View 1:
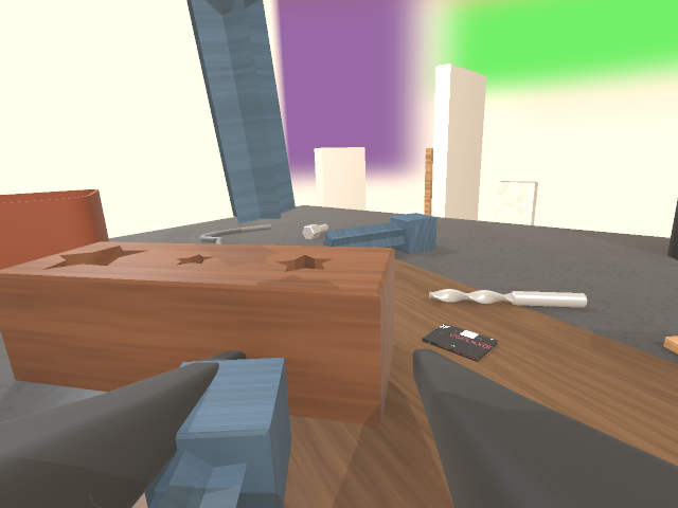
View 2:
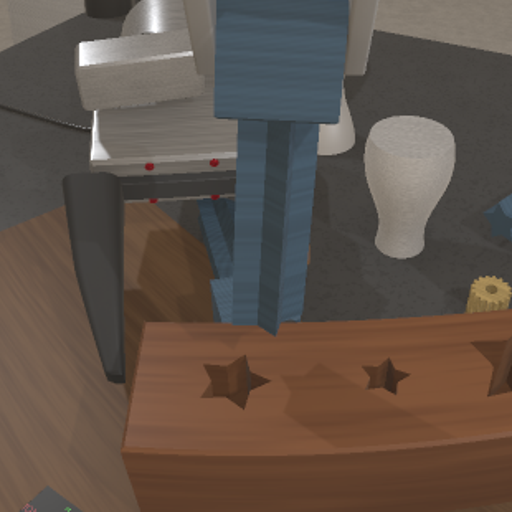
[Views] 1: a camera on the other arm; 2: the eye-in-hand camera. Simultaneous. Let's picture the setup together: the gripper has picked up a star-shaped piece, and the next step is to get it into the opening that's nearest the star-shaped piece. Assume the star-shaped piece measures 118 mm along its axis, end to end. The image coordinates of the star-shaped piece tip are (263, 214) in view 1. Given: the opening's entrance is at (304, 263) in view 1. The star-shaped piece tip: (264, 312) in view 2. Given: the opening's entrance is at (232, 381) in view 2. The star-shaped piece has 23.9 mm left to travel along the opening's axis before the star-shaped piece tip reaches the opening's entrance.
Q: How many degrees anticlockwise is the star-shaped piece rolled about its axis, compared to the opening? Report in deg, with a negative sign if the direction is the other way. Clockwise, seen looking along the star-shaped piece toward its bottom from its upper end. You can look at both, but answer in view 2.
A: -1
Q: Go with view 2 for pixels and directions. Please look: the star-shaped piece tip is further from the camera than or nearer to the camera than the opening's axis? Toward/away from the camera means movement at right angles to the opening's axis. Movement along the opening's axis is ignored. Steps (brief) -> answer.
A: View 2: bottom at (264, 312), opening at (232, 381)
View 1: bottom at (263, 214), opening at (304, 263)
Let g be the gap along the axis, d the offset away from view 2's camera, and s the offset to the right in view 2
s ≈ 12.6 mm
In view 2 it looks 24.0 mm out along the axis: 0.63 g + 0.78 d - 0.03 s = 24.0
In view 1 it looks 20.6 mm out along the axis: 0.96 g - 0.27 d + 0.08 s = 20.6
Solving: g = 23.8 mm, d = 12.0 mm
=> Further
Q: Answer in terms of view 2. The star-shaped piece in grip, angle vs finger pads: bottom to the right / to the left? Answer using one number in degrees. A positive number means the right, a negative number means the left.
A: -3
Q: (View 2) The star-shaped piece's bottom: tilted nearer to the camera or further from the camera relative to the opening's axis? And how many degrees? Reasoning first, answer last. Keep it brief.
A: If it were straight, the star-shaped piece would be seen about 44° from end-on
It's seen about 50° from end-on
Its upper end leans 50 - 44 = 6° further from the camera, so its bottom points nearer to the camera
=> 6° nearer
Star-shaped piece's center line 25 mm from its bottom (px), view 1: (251, 151)
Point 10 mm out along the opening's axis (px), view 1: (303, 241)
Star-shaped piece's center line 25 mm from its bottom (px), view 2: (267, 256)
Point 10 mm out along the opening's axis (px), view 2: (231, 364)
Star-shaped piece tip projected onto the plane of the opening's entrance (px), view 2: (265, 355)
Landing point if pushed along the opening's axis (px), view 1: (268, 270)
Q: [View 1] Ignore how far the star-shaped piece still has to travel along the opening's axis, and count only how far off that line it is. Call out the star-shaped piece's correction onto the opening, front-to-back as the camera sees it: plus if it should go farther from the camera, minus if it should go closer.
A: +7.4 mm
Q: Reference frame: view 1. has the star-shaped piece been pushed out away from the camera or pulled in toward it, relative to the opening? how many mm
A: pulled in toward the camera, 7.4 mm
